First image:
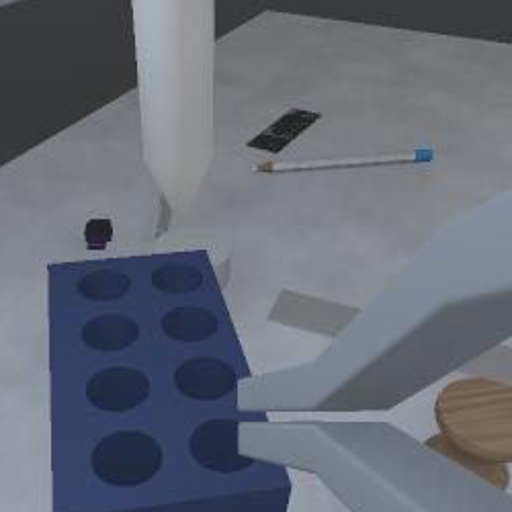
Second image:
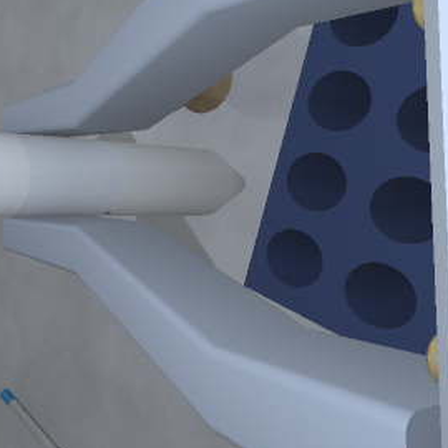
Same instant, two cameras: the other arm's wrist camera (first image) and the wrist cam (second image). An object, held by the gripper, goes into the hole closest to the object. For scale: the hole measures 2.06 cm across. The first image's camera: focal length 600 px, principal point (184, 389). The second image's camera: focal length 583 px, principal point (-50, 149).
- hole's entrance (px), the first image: (189, 323)
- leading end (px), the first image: (180, 210)
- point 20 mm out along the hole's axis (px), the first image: (190, 276)
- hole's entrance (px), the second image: (315, 181)
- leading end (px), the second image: (238, 183)
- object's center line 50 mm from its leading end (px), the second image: (121, 178)
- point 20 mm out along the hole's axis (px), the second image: (279, 181)
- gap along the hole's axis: 45 mm
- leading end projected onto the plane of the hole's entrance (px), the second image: (325, 183)
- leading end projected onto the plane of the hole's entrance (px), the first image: (180, 325)
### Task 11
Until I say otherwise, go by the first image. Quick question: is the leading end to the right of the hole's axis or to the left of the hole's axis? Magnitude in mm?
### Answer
left, 3 mm
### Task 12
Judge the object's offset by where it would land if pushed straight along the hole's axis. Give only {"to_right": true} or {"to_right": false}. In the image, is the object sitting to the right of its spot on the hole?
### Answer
{"to_right": false}
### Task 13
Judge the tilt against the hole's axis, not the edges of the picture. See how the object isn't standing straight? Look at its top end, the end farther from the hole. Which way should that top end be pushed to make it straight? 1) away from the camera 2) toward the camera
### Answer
1
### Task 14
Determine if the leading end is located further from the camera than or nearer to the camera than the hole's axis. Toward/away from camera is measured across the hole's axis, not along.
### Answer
nearer
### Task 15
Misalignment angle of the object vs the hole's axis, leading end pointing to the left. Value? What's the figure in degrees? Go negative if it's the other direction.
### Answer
-2
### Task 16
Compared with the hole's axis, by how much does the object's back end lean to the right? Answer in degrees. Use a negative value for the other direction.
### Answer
-2
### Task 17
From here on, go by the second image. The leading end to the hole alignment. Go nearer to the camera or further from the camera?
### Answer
further
